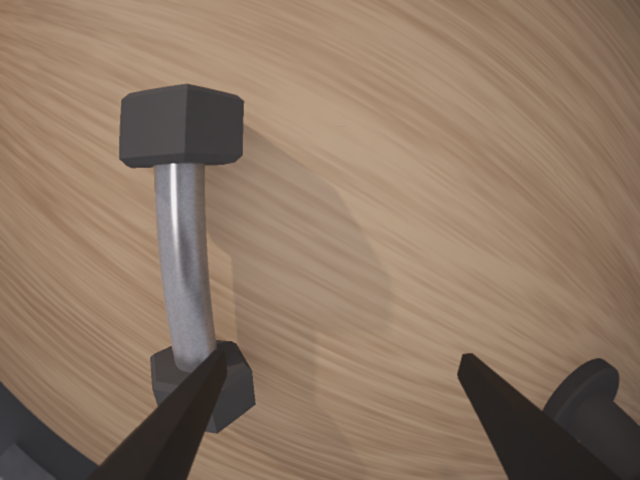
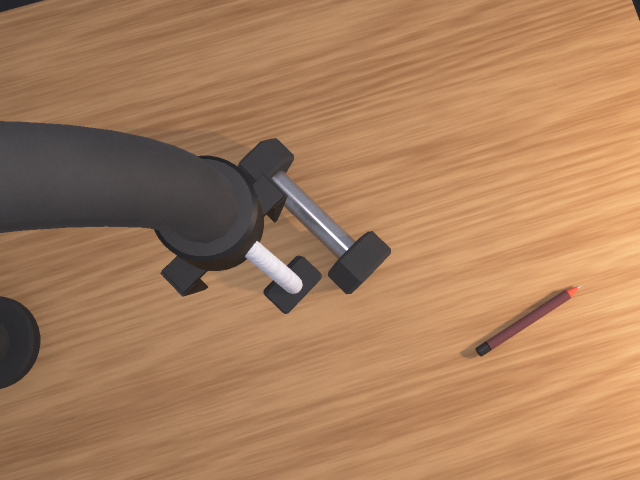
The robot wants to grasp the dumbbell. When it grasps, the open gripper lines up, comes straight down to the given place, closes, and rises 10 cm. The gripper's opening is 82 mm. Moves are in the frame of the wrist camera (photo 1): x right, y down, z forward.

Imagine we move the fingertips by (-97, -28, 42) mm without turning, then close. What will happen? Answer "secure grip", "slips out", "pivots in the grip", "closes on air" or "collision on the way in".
secure grip

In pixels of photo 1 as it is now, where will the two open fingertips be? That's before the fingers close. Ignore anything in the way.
(88, 265) and (218, 275)
